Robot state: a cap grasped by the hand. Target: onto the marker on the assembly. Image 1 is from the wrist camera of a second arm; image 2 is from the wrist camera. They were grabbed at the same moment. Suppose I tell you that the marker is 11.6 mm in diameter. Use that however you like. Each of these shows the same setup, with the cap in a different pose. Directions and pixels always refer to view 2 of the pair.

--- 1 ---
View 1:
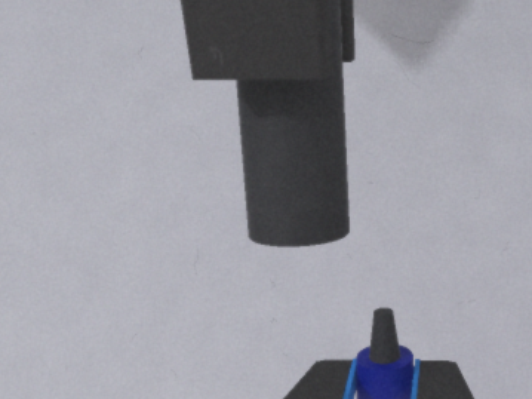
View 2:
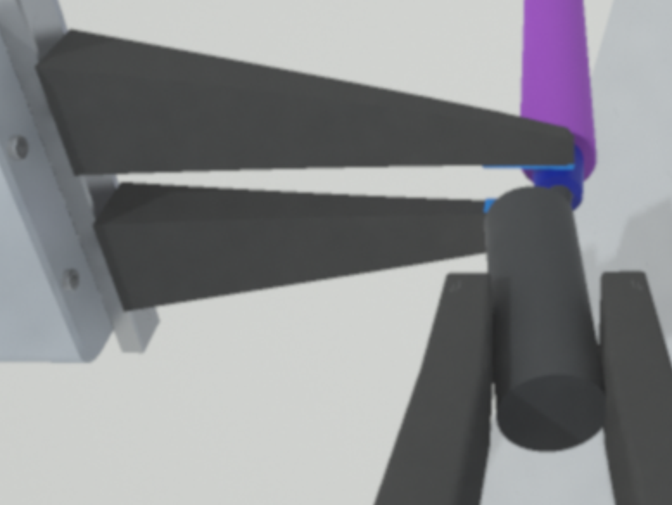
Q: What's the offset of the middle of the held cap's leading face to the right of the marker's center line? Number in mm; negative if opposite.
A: -5.8

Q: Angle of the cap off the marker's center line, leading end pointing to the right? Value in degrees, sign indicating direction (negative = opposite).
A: -5

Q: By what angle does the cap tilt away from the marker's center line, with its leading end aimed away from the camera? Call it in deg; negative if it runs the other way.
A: 1

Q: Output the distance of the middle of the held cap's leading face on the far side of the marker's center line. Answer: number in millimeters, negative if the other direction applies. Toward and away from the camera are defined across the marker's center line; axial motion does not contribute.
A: -12.8

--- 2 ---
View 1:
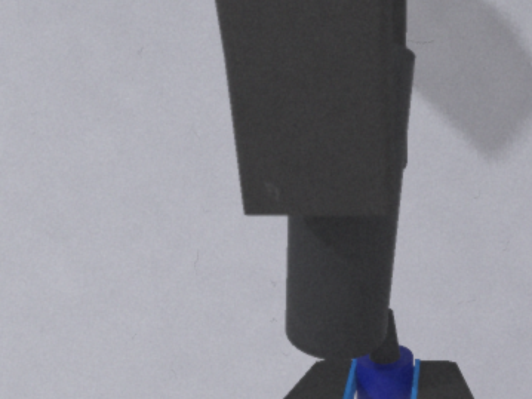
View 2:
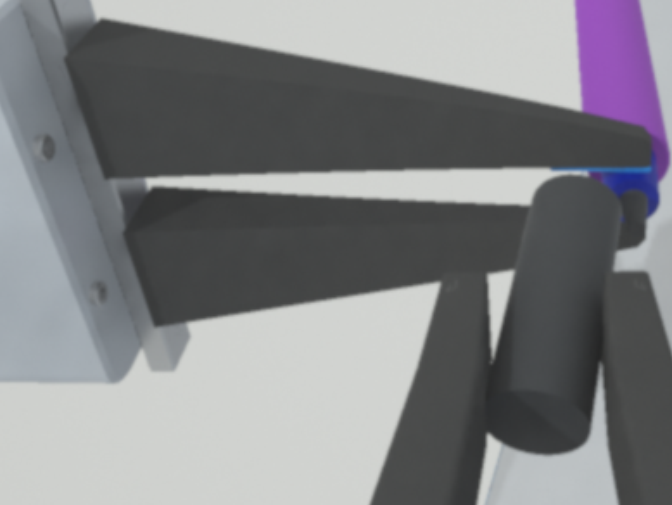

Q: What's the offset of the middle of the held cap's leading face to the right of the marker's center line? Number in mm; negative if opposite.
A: -10.6

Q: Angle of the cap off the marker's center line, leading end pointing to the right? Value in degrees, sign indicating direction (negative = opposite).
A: 10

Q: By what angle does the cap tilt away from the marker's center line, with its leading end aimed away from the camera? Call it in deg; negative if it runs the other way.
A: -6

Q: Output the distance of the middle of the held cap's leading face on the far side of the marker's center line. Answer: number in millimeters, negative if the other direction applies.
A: -7.8

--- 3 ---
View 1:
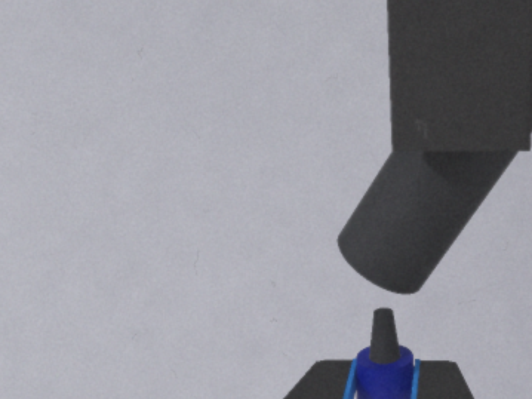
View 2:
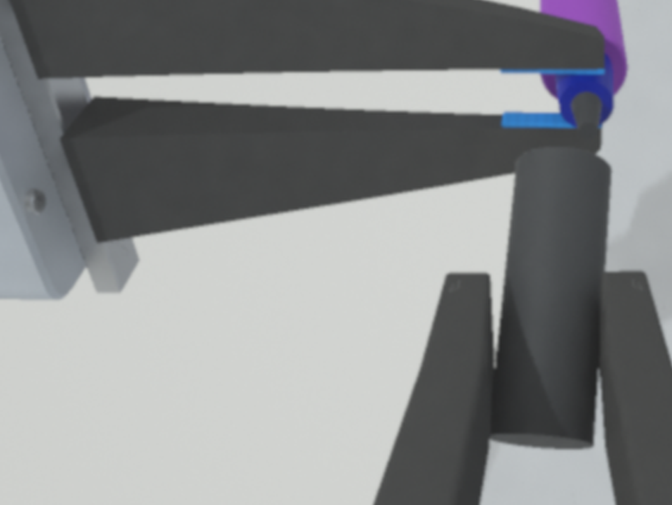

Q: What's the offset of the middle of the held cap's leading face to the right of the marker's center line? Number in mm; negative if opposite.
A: -4.6

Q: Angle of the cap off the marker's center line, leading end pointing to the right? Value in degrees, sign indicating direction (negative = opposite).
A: 7

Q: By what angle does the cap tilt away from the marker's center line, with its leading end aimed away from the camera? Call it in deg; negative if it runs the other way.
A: -33

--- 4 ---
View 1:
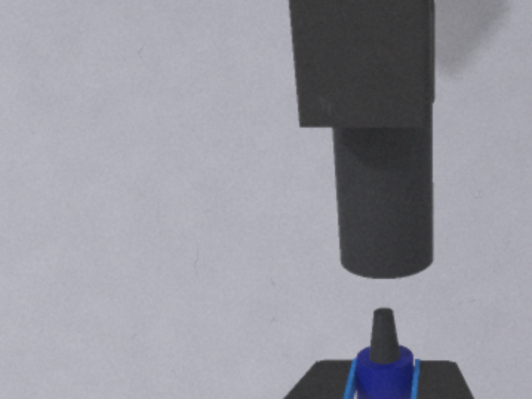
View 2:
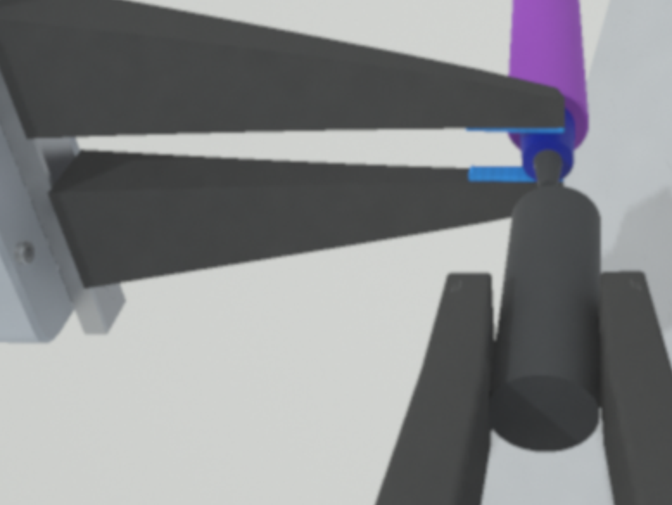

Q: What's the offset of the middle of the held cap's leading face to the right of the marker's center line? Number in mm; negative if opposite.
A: 1.4

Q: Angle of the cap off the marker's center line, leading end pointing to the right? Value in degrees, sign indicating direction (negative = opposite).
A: 3

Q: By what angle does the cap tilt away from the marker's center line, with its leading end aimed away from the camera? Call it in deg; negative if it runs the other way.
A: 0

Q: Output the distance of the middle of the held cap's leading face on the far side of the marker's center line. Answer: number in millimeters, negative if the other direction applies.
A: 0.8

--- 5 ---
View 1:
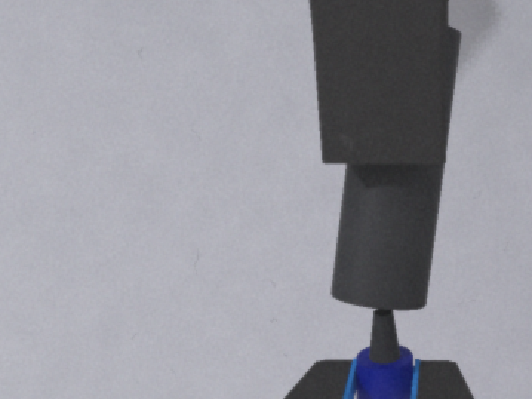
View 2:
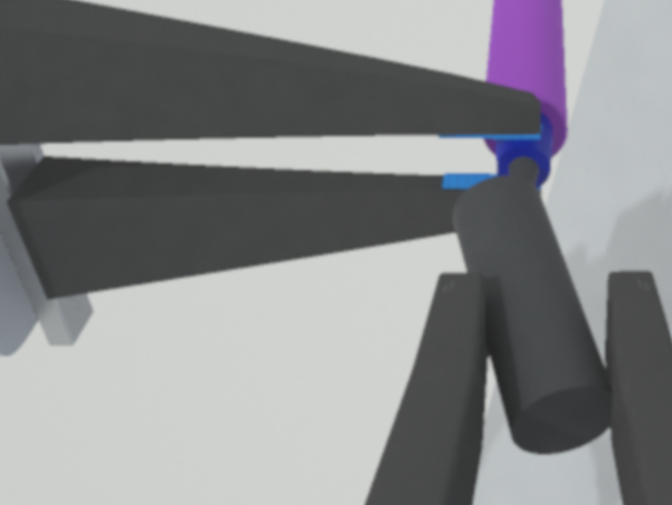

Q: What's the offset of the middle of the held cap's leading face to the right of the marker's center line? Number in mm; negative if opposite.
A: -4.5

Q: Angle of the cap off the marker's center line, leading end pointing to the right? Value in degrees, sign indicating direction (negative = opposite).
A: -15

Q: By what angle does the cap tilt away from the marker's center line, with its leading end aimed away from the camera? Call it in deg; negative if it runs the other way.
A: -7

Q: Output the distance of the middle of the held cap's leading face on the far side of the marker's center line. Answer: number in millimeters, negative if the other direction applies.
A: 0.0
